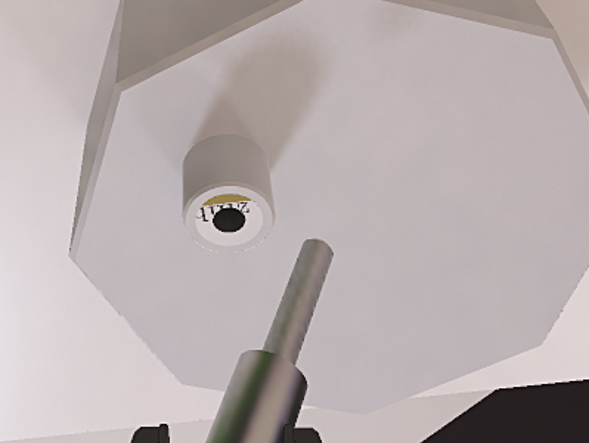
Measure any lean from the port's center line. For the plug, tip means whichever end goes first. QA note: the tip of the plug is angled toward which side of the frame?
Right
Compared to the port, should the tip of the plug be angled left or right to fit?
Left.
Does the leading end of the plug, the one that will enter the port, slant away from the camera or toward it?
toward
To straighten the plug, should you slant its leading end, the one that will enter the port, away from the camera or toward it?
away
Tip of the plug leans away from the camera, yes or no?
No
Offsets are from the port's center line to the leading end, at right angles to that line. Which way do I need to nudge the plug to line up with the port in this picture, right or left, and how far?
Left, 11 mm
